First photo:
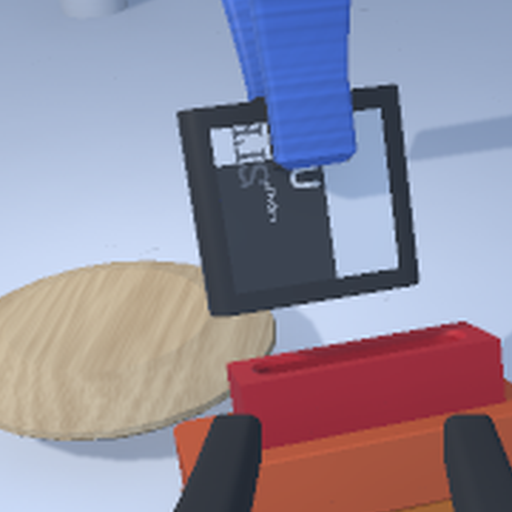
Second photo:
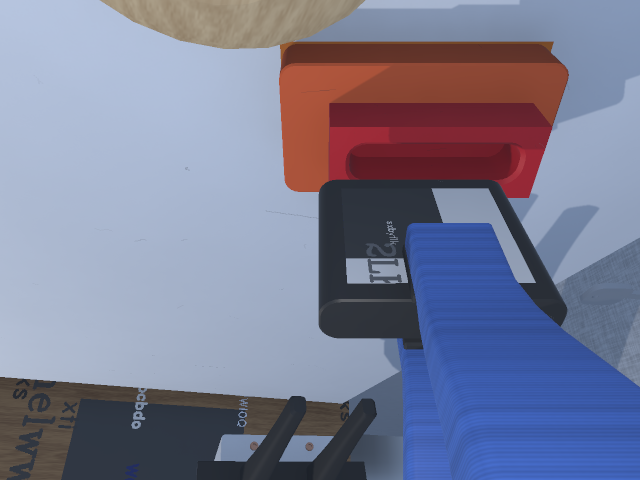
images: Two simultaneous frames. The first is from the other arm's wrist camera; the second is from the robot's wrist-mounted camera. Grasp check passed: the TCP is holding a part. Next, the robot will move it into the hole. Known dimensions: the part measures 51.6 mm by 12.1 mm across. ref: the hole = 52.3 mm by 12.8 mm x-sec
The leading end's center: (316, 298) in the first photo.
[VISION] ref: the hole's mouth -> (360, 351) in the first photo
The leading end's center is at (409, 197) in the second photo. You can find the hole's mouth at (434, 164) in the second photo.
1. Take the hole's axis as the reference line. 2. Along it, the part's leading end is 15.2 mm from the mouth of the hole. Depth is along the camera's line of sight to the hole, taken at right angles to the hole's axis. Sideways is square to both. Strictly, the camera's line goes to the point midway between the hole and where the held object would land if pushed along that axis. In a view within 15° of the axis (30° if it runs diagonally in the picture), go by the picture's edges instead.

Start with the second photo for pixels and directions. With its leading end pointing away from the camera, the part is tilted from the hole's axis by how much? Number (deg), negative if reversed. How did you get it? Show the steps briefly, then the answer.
If it were straight, the part would be seen about 36° from end-on
It's seen about 35° from end-on
Its tail end leans 36 - 35 = 1° towards the camera, so its leading end points away from the camera
Final answer: 1
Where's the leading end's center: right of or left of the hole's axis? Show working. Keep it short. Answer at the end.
Leading end at (409, 197), hole at (434, 164)
Gap along the axis ≈ 15.2 mm
Pushed straight in, it lands at (402, 169)
Its miss has a component of 32.2 px left
Scale that way ≈ 3.35 px/mm
Offset = 32.2 / 3.35 = 9.6 mm
Final answer: Left
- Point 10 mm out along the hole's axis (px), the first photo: (355, 311)
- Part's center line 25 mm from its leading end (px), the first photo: (301, 193)
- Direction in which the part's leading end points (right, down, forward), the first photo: [0.13, 0.96, 0.25]
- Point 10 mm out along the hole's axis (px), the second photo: (441, 182)
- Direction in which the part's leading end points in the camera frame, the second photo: [0.00, -0.62, 0.78]
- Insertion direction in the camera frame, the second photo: [0.00, -0.64, 0.77]
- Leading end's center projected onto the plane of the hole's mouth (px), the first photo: (324, 359)
